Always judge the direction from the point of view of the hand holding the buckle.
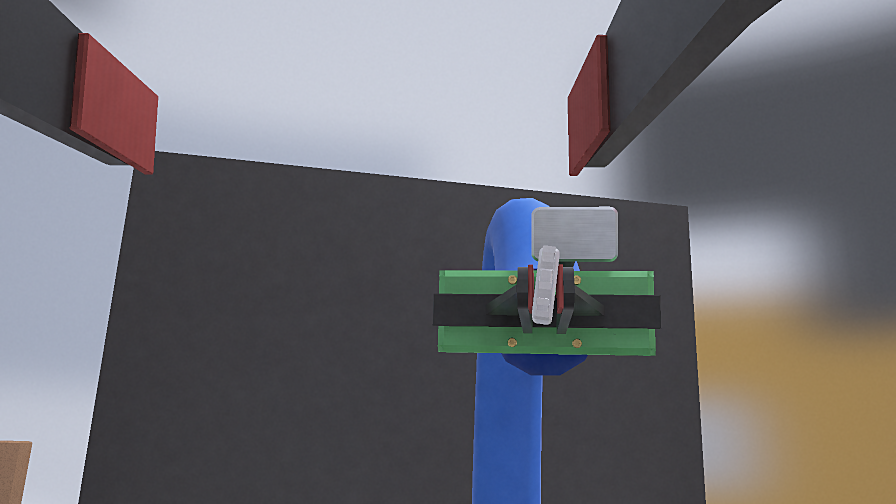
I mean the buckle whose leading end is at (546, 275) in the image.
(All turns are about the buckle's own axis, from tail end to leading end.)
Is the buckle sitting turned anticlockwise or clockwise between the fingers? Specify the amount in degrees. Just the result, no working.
Anticlockwise, 7 degrees
